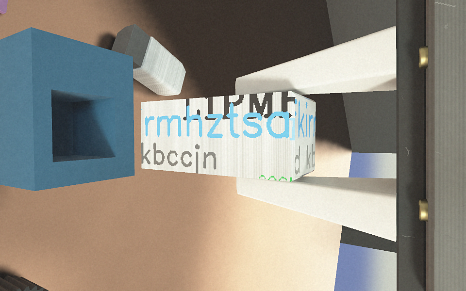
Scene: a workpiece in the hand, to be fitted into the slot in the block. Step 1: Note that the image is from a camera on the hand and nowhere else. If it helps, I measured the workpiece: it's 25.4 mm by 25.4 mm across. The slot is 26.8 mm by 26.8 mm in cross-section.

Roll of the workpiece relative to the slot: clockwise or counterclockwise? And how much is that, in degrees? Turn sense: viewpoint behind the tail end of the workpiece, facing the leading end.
0°
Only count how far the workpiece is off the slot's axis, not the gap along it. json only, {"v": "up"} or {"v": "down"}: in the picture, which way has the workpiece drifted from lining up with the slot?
{"v": "down"}
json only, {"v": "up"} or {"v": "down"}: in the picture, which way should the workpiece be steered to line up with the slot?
{"v": "up"}
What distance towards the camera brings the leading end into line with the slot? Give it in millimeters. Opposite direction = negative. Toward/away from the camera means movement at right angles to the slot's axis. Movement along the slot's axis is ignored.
+18.9
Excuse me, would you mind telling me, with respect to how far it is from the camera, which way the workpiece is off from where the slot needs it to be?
Too far from the camera
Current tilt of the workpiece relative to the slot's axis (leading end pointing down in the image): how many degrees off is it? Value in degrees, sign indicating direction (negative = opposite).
-1
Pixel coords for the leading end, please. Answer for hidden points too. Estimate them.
(163, 135)
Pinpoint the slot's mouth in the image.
(86, 126)
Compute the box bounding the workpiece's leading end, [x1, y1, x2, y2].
[141, 104, 181, 165]
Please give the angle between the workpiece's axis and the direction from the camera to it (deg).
46
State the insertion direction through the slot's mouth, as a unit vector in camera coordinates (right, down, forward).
[-0.86, 0.00, 0.51]
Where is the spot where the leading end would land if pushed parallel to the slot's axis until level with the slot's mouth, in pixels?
(125, 135)
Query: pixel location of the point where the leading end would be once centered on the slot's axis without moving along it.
(125, 125)
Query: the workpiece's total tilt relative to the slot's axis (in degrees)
1
